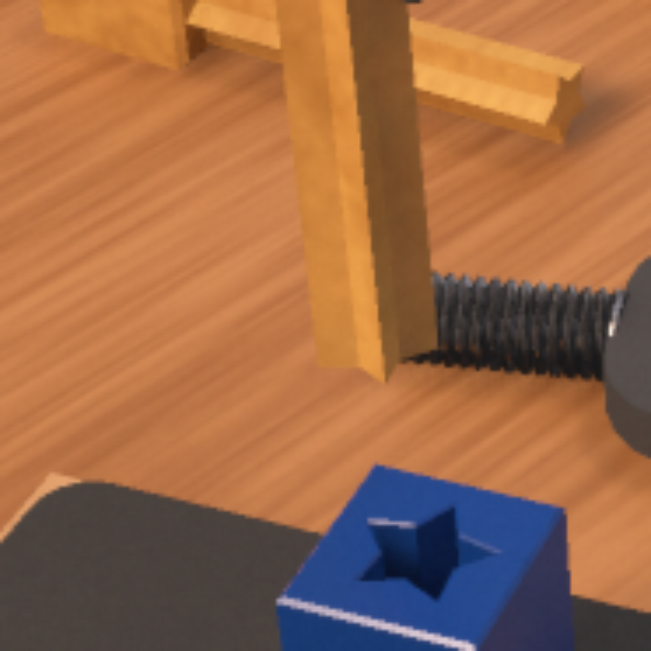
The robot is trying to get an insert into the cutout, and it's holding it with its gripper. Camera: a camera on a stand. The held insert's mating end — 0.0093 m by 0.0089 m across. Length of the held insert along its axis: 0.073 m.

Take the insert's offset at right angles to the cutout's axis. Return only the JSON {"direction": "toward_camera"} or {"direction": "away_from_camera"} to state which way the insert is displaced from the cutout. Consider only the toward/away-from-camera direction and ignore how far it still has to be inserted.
{"direction": "away_from_camera"}
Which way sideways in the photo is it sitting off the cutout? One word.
left
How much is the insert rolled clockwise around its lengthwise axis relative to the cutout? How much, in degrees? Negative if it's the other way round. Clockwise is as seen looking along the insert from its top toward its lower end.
2
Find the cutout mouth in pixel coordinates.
(422,550)
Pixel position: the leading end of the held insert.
(375,346)
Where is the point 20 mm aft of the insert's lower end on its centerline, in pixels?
(353,130)
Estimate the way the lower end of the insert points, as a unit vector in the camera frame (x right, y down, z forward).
[0.03, 0.84, 0.54]
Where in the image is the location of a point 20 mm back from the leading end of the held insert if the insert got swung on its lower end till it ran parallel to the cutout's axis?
(353,130)
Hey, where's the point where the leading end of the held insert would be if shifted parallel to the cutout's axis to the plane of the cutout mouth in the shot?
(387,461)
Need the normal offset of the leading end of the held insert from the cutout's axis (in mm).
11.3
